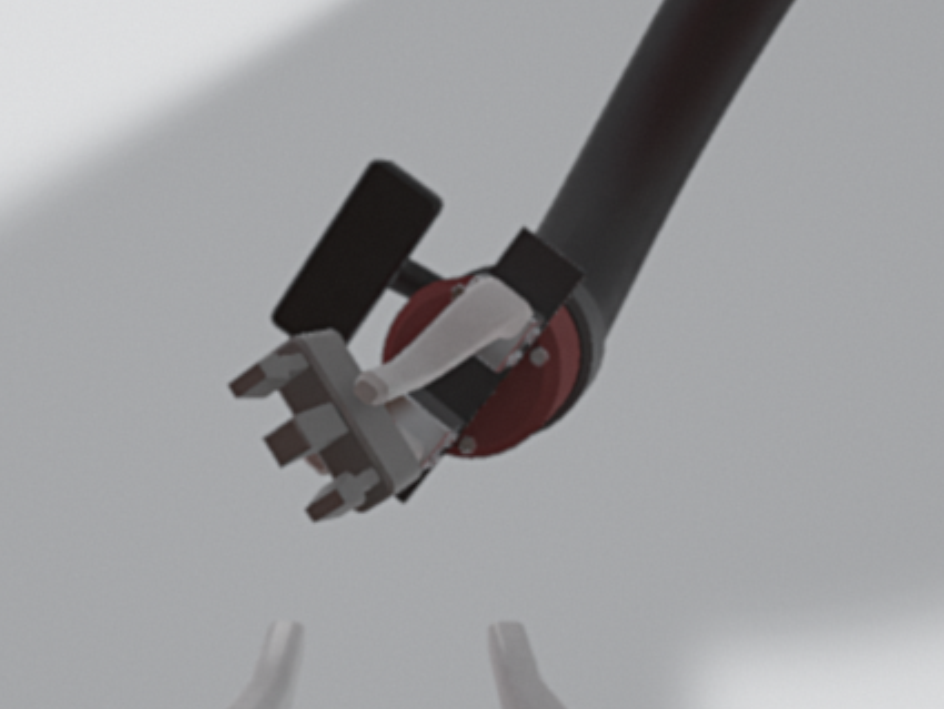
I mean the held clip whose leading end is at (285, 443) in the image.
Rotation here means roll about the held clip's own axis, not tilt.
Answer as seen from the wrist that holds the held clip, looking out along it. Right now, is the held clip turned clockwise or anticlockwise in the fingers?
Anticlockwise

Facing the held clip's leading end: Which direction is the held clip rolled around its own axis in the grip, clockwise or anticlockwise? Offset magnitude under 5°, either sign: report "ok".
Clockwise

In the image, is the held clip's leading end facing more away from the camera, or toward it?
Toward

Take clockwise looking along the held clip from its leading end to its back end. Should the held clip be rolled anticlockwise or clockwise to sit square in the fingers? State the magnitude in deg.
Anticlockwise, 19°
